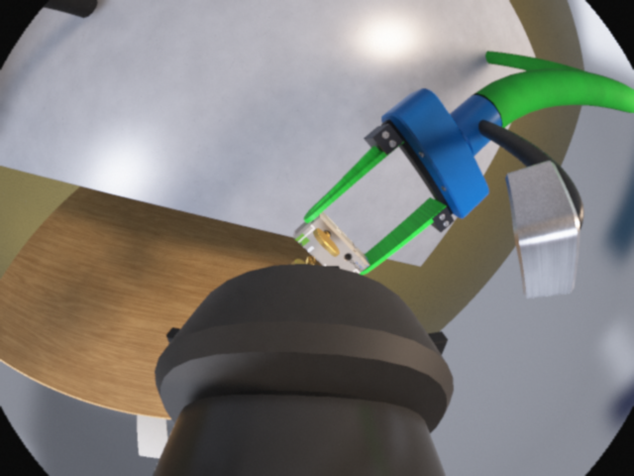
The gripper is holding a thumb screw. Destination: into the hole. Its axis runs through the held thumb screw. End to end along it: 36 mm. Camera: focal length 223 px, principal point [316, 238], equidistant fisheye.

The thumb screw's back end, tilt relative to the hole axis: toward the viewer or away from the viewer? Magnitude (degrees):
Hard to tell from this view: probably between 17° toward and 13° away. A closer look or another angle would help.

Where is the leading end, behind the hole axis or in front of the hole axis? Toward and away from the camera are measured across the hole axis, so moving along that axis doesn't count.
In front

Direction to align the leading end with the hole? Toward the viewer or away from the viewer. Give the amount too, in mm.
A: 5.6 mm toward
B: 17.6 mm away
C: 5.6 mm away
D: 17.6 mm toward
B

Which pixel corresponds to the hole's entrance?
[348, 257]

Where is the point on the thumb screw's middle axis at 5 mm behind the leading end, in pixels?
[310, 262]

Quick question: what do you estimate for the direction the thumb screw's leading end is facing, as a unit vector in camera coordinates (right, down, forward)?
[0.02, -0.29, 0.96]

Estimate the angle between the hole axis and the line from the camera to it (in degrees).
30

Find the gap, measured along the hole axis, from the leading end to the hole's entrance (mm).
26.4

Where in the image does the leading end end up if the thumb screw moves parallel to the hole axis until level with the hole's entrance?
[311, 243]

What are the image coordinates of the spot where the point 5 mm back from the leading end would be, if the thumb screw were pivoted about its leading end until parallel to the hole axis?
[311, 263]
